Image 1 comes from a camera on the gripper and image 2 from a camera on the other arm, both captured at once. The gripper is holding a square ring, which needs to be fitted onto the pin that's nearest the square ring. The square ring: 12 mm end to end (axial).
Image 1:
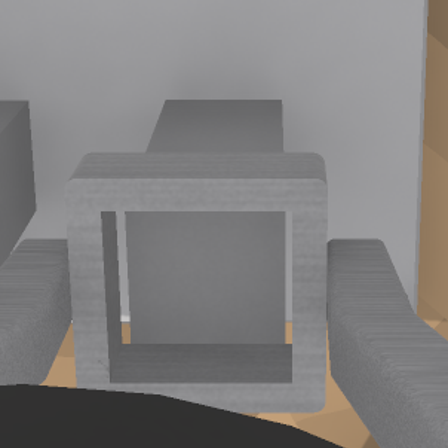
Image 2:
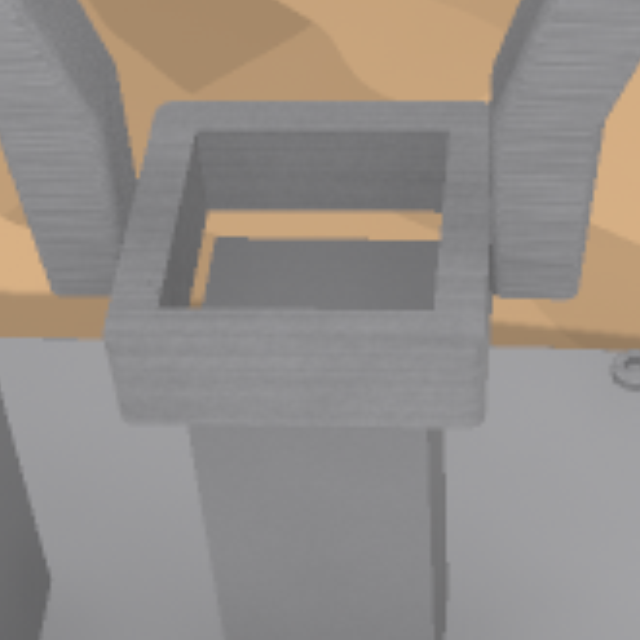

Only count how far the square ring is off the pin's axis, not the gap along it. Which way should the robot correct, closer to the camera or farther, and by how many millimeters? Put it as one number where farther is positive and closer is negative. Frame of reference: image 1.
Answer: +2.6 mm
